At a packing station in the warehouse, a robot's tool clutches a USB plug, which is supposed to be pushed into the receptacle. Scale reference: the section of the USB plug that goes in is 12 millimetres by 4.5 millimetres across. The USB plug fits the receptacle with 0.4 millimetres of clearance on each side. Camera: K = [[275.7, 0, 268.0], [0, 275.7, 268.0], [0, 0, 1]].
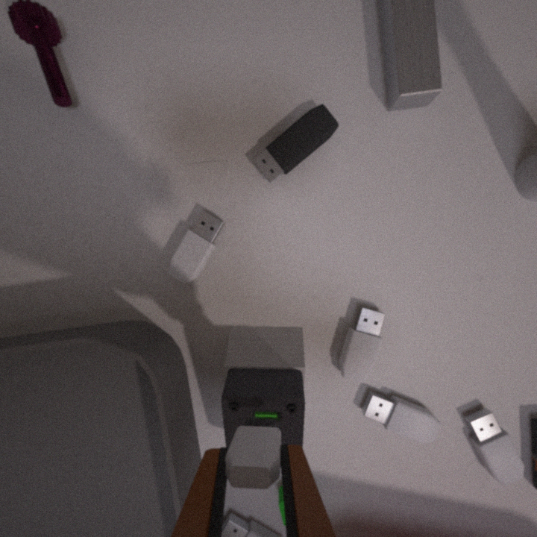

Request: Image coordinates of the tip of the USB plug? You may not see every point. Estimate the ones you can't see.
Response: x=261, y=424
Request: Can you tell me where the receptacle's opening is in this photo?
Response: x=266, y=415
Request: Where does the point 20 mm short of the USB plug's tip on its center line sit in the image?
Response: x=256, y=448
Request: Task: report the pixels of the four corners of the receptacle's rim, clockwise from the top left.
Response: x=251, y=411, x=280, y=412, x=280, y=420, x=251, y=419
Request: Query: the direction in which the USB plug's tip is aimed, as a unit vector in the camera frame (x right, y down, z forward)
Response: [0.06, 0.17, 0.98]
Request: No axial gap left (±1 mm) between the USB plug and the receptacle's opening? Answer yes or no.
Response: no
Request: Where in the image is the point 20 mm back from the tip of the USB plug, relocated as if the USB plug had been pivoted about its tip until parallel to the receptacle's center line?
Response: x=257, y=478
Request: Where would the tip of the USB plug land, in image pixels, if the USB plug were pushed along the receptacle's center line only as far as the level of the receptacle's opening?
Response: x=262, y=408
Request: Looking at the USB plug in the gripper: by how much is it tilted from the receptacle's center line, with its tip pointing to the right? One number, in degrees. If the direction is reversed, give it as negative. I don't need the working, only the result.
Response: +3
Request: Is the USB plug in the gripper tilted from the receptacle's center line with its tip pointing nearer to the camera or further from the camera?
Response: further
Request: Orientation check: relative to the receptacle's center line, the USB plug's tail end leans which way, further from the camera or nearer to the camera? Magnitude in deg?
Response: 32° nearer
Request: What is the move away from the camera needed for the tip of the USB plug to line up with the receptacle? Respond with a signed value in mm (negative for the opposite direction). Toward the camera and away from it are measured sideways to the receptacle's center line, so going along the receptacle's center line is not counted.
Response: +4
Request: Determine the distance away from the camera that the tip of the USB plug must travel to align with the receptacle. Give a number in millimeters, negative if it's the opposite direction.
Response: +4
